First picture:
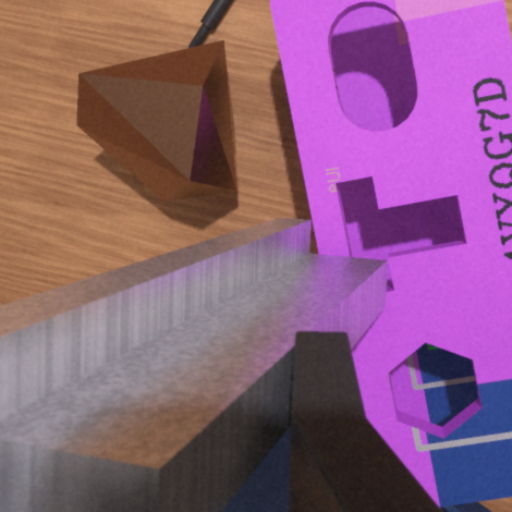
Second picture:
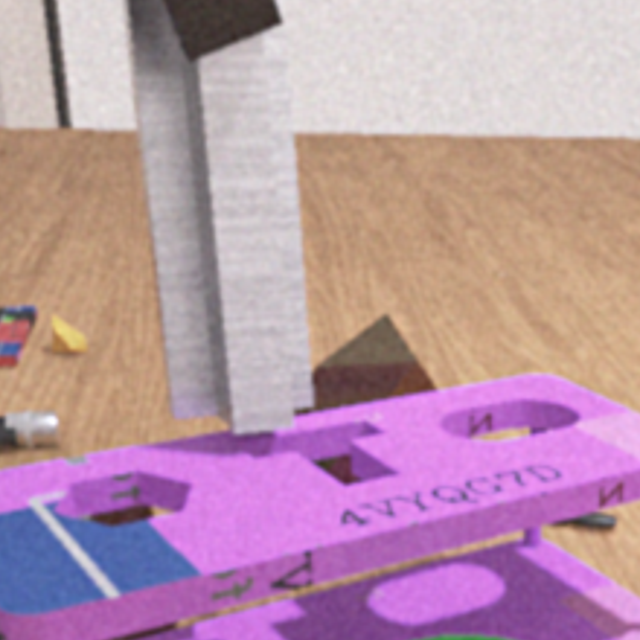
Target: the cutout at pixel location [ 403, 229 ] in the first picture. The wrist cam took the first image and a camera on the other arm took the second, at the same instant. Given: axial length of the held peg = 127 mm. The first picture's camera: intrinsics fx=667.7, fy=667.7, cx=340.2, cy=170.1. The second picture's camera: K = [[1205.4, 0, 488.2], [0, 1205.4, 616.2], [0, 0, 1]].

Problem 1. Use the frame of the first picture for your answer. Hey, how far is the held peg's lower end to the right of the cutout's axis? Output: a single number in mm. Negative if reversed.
-21.3
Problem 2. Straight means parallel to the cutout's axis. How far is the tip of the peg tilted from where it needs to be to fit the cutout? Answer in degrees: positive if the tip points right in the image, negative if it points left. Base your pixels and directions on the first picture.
+9.5°
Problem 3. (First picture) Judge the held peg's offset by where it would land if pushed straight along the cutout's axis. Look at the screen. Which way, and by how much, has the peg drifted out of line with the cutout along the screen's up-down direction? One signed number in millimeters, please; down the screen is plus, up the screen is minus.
+14.0 mm
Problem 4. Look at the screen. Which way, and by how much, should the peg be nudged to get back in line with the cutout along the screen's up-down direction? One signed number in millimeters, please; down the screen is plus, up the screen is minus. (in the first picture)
-14.0 mm
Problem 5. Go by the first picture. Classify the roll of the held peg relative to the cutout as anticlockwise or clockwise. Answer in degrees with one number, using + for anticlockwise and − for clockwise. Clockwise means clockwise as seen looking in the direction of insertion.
-13.4
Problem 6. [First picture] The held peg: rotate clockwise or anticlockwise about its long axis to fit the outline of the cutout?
Anticlockwise
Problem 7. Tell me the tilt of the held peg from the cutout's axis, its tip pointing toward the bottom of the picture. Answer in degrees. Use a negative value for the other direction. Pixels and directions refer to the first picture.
+0.3
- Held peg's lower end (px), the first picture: x=330, y=277
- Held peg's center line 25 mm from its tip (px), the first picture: x=304, y=296
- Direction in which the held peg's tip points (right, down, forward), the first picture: [0.25, -0.04, 0.97]
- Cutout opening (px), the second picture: x=335, y=454
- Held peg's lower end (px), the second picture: x=250, y=417
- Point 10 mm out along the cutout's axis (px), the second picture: x=334, y=412
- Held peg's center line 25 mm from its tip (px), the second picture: x=240, y=308
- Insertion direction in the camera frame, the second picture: [-0.04, 0.87, 0.49]
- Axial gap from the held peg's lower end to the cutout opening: 2.9 mm
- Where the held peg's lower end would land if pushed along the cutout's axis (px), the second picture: x=251, y=429
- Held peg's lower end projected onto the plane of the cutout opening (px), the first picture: x=331, y=275
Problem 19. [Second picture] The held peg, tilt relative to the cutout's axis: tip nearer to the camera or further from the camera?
Nearer
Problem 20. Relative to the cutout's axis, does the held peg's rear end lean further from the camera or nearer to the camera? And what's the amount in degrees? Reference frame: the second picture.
9.3 degrees further
